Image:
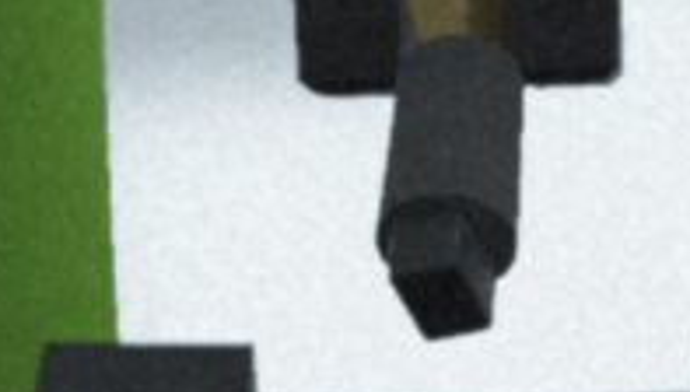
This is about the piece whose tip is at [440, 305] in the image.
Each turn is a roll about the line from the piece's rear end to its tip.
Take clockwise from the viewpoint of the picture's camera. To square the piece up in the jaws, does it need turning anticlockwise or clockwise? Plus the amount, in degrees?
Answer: 14 deg clockwise
